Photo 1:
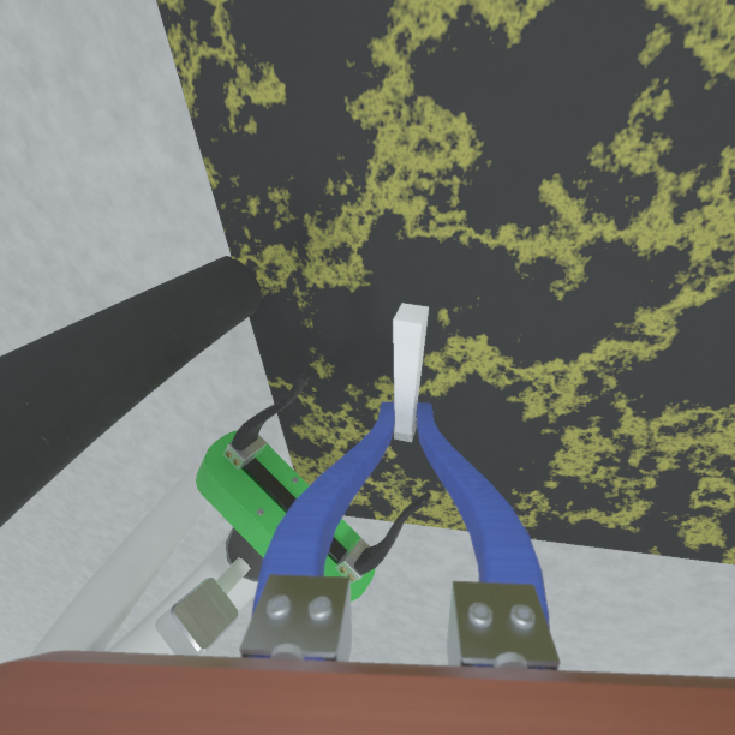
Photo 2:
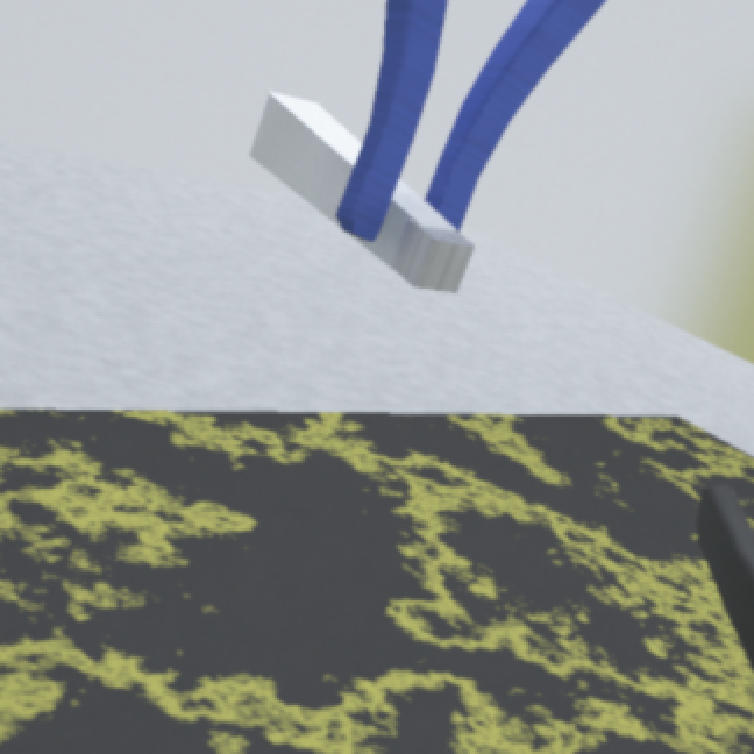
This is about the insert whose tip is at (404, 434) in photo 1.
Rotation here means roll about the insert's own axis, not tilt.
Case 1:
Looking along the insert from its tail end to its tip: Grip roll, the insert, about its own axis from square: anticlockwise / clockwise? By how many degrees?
clockwise, 12 deg

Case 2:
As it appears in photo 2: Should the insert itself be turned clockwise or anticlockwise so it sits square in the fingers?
clockwise

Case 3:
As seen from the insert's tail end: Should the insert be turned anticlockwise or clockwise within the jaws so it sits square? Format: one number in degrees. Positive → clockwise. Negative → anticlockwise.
-12
